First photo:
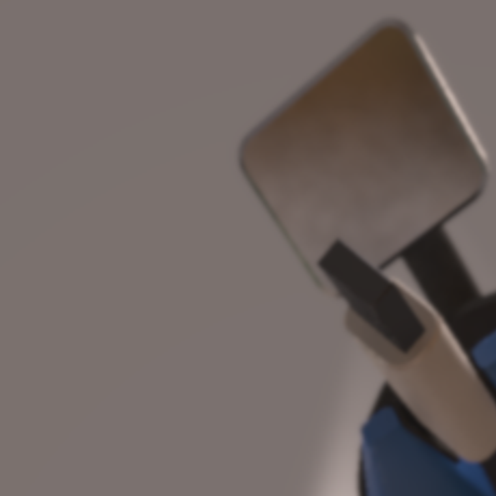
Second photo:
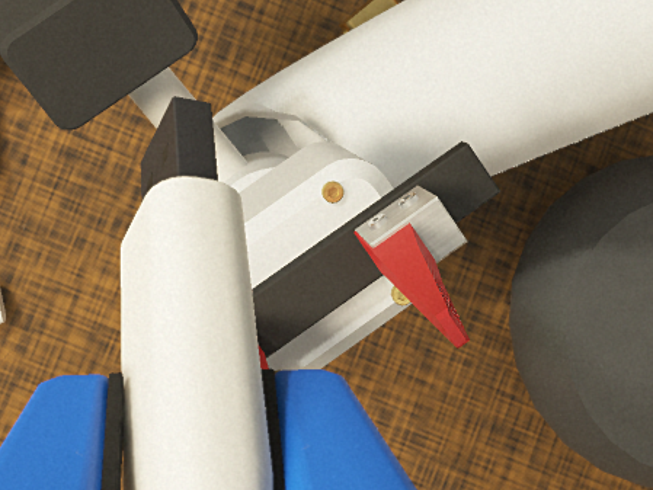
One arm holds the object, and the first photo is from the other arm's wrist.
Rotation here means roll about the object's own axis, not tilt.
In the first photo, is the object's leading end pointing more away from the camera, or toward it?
Toward

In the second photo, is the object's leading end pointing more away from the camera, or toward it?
Away

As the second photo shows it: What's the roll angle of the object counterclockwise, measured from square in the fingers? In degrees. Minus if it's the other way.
-19.6
